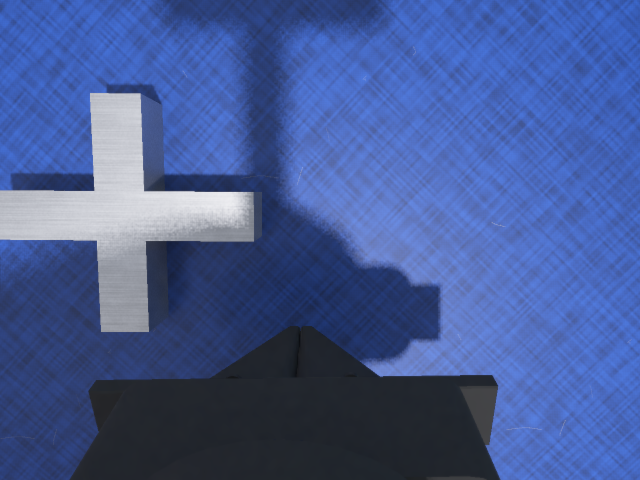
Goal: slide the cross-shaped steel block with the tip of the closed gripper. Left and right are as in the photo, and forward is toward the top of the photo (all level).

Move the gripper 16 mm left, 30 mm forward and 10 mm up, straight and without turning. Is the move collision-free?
Yes
